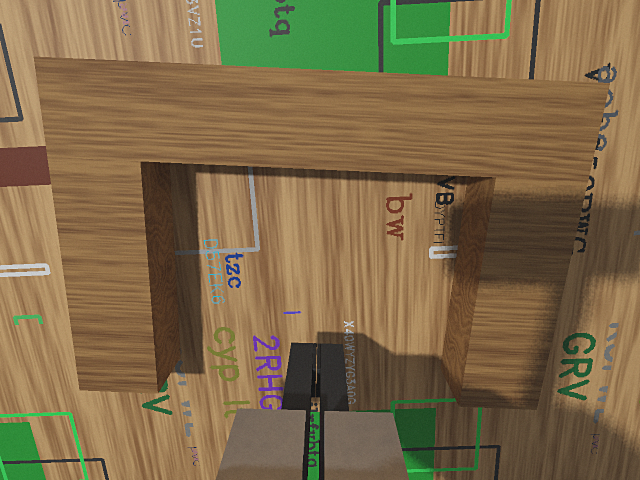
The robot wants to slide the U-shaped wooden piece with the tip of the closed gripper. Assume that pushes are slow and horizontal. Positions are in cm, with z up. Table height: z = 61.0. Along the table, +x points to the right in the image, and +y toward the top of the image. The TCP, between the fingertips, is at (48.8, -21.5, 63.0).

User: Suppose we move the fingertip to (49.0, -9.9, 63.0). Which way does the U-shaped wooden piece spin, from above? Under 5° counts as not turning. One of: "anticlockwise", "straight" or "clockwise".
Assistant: straight
